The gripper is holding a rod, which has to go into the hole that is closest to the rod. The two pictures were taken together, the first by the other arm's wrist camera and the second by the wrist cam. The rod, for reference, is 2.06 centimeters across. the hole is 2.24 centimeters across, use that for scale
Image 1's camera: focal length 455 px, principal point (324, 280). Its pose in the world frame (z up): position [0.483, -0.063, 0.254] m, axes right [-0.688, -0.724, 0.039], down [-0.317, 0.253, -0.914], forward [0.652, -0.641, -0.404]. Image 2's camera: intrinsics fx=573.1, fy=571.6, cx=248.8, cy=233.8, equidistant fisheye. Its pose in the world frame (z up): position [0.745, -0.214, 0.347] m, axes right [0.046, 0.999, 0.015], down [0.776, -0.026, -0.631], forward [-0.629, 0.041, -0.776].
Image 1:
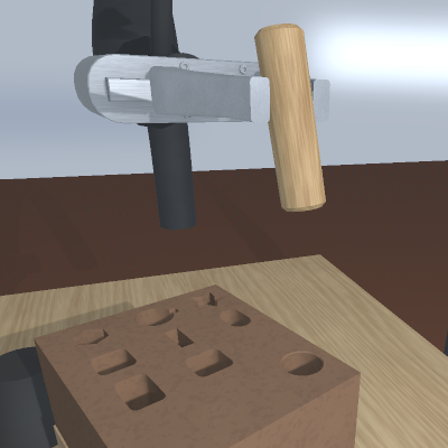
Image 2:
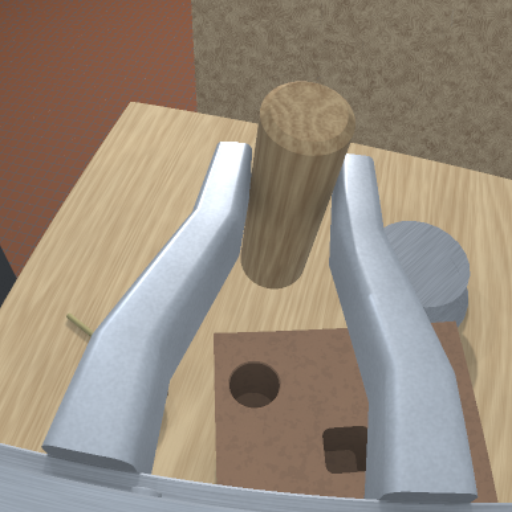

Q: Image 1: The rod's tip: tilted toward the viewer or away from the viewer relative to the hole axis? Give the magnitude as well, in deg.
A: toward, 7°
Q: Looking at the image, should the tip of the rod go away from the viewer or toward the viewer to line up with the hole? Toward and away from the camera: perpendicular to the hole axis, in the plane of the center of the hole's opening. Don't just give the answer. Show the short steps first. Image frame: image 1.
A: Image 1: tip at (304, 208), hole at (302, 362)
Image 2: tip at (272, 261), hole at (254, 384)
Let g be the gap along the axis, d the offset away from image 1's camera, and s the offset to the right in image 1
s ≈ -0.7 mm
In image 1 it looks 69.9 mm out along the axis: 0.83 g + 0.56 d = 69.9
In image 2 it looks 39.2 mm out along the axis: 0.41 g - 0.74 d + 0.53 s = 39.2
Solving: g = 87.6 mm, d = -5.0 mm
Answer: away
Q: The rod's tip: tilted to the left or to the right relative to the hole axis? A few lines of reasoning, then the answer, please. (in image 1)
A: Tip at (304, 208)
50 mm back along its center line: (287, 92)
If it were straight, that would be at (306, 90)
The difference has a component of 19.6 px to the left
At about 2.38 px/mm, that's 19.6 / 2.38 = 8.2 mm
Its back end leans asin(8.2 / 50) = 9° that way, so its tip points to the right
Answer: right
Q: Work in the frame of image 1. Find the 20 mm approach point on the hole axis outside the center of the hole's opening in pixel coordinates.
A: (302, 331)
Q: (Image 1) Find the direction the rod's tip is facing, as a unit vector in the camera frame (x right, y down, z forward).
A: [0.13, 0.95, 0.30]
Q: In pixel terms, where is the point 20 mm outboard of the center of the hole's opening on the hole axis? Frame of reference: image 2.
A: (255, 364)
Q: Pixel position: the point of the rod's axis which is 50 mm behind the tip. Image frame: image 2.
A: (294, 174)
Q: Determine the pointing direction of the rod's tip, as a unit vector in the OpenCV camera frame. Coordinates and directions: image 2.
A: [-0.07, 0.47, 0.88]
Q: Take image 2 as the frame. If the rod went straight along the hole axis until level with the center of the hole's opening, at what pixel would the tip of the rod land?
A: (262, 377)
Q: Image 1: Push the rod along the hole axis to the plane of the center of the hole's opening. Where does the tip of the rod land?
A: (300, 368)
